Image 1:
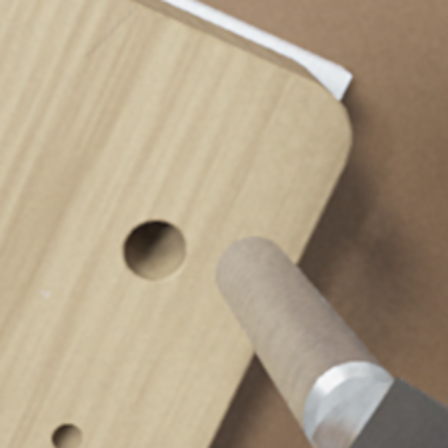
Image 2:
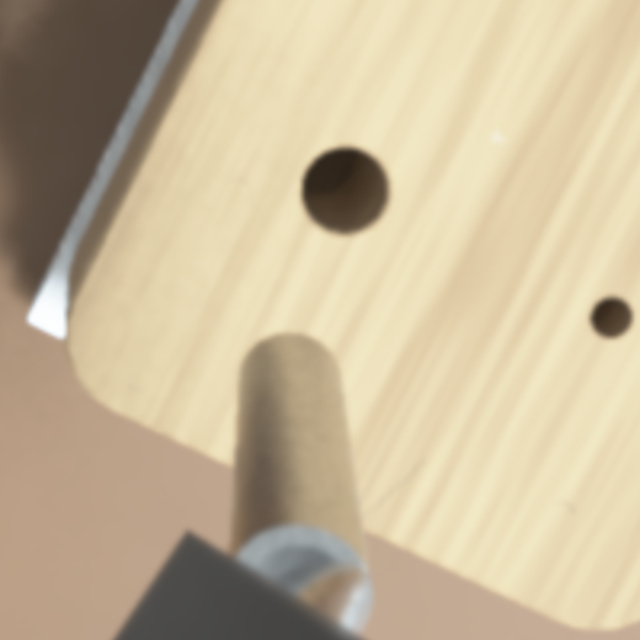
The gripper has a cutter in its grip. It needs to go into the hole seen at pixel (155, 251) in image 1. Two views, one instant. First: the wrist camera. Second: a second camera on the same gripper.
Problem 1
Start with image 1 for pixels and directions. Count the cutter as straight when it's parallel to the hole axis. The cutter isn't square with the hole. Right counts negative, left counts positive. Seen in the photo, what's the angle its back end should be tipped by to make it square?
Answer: 6°

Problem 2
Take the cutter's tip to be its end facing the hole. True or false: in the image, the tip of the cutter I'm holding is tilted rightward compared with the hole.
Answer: False

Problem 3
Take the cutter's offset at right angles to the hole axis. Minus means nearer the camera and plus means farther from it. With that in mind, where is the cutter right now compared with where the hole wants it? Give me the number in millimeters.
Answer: -6.1 mm

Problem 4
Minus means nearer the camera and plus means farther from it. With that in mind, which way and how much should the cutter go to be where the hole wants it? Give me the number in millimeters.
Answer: +6.1 mm

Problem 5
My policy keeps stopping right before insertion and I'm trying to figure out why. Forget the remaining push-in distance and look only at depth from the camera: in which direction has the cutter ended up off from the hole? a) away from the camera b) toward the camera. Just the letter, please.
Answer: b

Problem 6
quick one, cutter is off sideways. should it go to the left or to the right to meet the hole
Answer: to the left

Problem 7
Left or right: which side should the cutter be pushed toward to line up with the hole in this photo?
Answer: left

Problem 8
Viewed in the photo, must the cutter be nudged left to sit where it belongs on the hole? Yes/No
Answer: Yes
